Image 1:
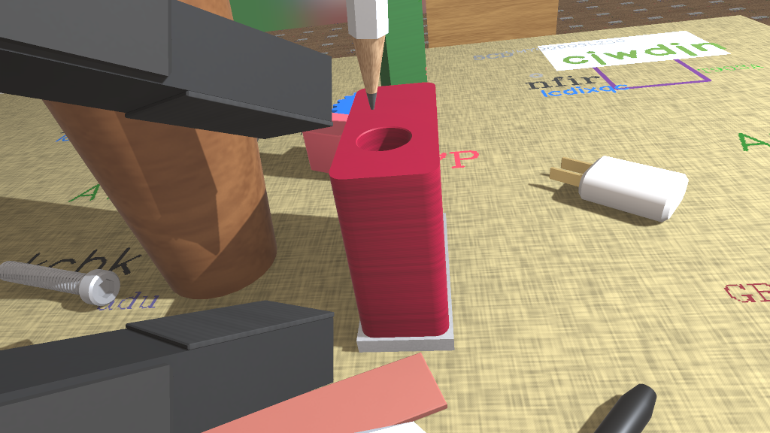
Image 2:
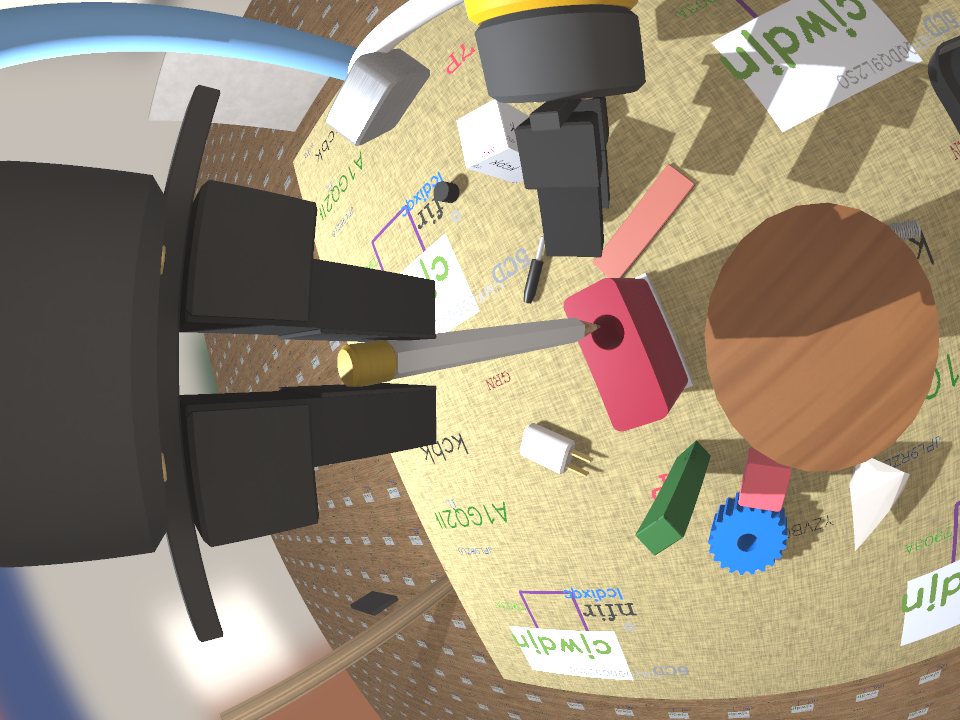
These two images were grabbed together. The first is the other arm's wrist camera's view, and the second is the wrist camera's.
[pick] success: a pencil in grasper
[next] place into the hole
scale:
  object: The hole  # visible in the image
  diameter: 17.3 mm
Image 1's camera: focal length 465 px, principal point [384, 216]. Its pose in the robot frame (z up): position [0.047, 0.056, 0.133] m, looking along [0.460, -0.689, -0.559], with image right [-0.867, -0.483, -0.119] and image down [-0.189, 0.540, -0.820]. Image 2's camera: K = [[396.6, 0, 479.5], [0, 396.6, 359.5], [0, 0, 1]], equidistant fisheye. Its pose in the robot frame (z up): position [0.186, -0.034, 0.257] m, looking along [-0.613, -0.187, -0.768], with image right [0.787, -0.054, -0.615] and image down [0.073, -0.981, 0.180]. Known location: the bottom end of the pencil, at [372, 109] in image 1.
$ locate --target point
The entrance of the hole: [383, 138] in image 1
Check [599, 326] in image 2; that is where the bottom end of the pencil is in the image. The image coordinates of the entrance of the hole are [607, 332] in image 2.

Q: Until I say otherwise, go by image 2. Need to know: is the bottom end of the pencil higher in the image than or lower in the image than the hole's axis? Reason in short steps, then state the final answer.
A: Leading end at [599, 326], hole at [607, 332]
Gap along the axis ≈ 11.4 mm
Pushed straight in, it lands at [607, 323]
Its miss has a component of 8.0 px up in the image
Scale that way ≈ 2.03 px/mm
Offset = 8.0 / 2.03 = 3.9 mm
=> Higher

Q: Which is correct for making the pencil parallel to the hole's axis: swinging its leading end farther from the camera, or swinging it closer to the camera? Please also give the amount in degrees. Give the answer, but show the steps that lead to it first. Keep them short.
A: Leading end at [599, 326]
50 mm back along its center line: [535, 336]
If it were straight, that would be at [549, 341]
The difference has a component of 12.0 px farther from the camera
At about 2.38 px/mm, that's 12.0 / 2.38 = 5.0 mm
Its rear end leans asin(5.0 / 50) = 6° that way, so its leading end points closer to the camera
=> 6° farther

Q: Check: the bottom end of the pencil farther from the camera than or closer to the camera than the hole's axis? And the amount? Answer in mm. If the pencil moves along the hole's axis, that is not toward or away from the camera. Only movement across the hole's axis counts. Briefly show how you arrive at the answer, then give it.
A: Image 2: leading end at [599, 326], hole at [607, 332]
Image 1: leading end at [372, 109], hole at [383, 138]
Let g be the gap along the axis, d the offset away from image 2's camera, and s the offset downward in image 2
s ≈ -4.0 mm
In image 2 it looks 2.8 mm out along the axis: 0.36 g + 0.93 d + 0.03 s = 2.8
In image 1 it looks 8.9 mm out along the axis: 0.91 g - 0.1 d + 0.4 s = 8.9
Solving: g = 11.4 mm, d = -1.3 mm
=> 1.3 mm closer

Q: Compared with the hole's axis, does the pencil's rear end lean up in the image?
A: Yes
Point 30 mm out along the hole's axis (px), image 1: [370, 40]
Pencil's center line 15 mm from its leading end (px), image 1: [369, 59]
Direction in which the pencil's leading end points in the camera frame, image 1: [0.03, 0.78, 0.63]
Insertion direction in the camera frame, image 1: [0.12, 0.82, 0.56]
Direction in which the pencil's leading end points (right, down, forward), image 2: [0.70, -0.14, 0.70]
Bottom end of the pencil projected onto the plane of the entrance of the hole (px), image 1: [377, 143]
